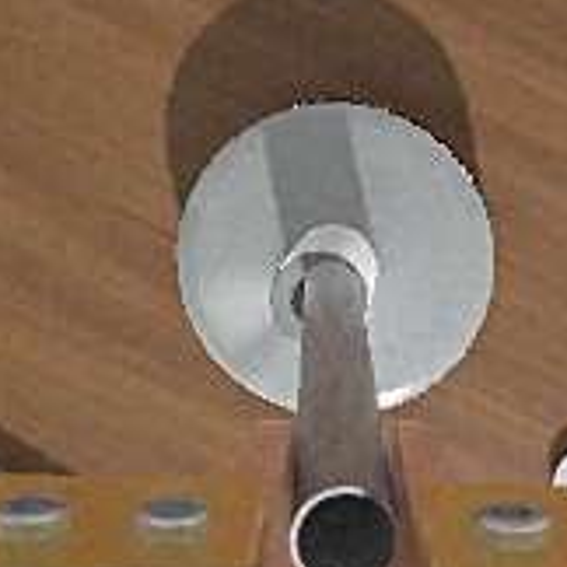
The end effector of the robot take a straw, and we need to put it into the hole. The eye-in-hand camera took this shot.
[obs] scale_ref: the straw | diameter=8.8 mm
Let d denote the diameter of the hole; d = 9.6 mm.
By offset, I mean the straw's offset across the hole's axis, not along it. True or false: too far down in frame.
False

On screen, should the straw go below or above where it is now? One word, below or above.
below

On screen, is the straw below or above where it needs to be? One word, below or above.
above

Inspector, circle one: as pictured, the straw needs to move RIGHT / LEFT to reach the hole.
Left

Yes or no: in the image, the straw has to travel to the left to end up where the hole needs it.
Yes

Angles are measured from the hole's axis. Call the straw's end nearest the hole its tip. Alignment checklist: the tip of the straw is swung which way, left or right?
left
